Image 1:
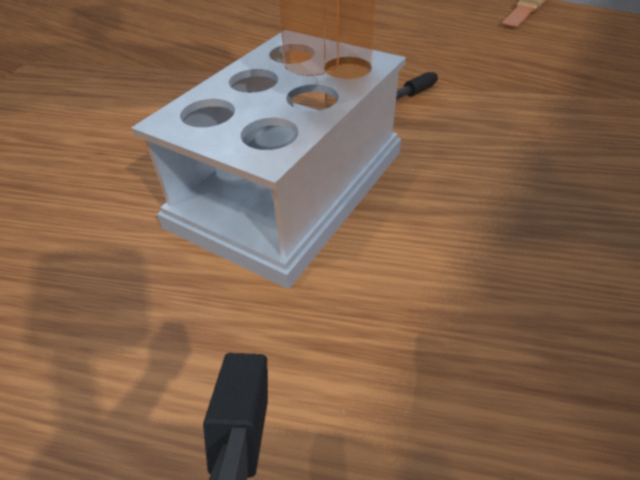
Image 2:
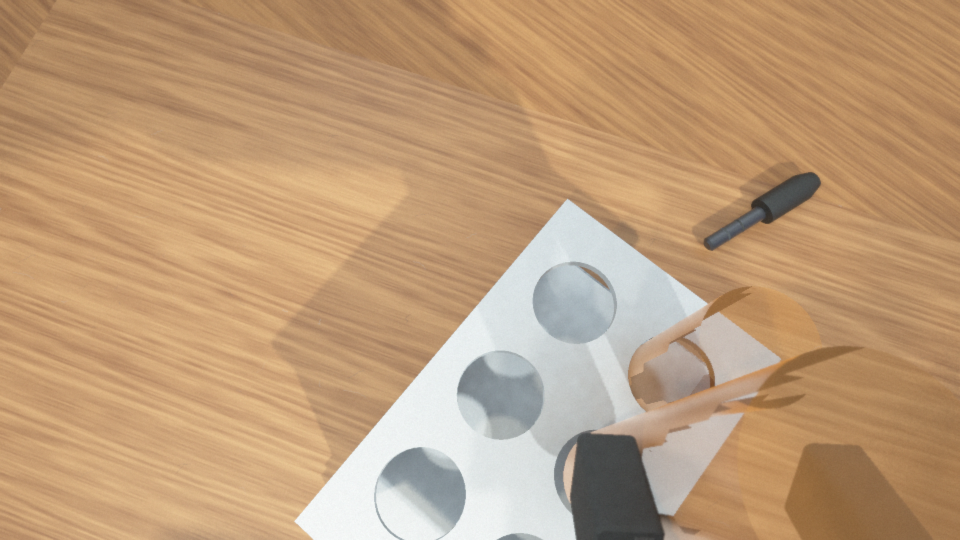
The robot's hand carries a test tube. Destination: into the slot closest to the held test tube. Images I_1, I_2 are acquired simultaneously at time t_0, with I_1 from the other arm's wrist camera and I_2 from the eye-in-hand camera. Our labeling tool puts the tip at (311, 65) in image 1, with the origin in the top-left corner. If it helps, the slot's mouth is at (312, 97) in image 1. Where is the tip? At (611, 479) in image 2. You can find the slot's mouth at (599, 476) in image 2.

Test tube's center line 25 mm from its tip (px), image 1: (309, 10)
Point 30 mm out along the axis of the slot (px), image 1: (310, 37)
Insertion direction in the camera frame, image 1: [0.03, 0.69, 0.72]
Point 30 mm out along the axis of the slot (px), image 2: (622, 481)
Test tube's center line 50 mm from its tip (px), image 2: (669, 478)
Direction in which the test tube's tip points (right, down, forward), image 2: [-0.03, 0.32, 0.95]
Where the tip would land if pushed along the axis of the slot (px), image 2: (599, 476)
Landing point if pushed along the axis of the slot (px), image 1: (312, 97)

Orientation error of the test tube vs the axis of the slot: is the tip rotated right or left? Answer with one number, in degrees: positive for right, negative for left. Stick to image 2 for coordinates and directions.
-1

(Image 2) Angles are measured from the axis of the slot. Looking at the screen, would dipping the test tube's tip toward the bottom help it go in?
No

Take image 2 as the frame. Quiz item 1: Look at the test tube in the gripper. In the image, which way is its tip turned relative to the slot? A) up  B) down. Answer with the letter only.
B
